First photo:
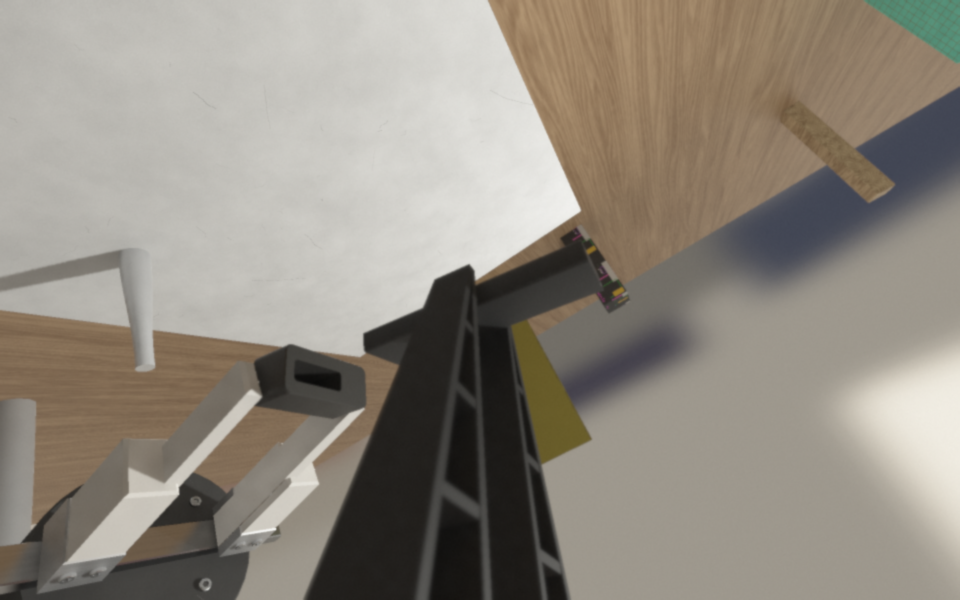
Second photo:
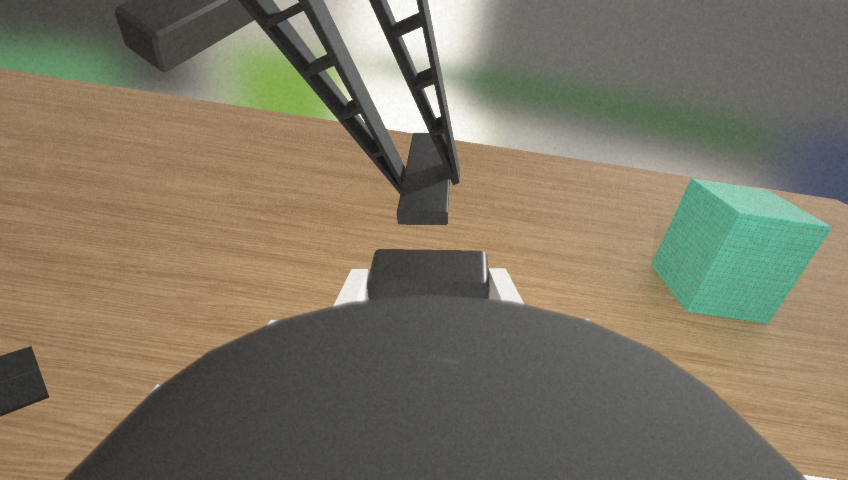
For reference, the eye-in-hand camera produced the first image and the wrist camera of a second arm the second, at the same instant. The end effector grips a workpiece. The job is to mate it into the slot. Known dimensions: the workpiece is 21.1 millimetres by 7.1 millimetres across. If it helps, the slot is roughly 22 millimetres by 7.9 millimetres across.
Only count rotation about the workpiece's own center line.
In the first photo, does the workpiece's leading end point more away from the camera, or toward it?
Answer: Away

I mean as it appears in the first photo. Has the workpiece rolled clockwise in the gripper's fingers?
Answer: No

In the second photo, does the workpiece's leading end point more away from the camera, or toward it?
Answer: Toward

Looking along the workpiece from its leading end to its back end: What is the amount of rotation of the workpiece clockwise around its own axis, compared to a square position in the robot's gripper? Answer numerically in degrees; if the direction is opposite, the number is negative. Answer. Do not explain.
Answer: 20.9

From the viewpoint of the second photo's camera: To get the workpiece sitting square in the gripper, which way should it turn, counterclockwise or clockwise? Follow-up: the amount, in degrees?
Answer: Counterclockwise, 20.9°

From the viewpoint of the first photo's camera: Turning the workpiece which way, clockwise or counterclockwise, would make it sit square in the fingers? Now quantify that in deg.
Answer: Clockwise, 20.9°
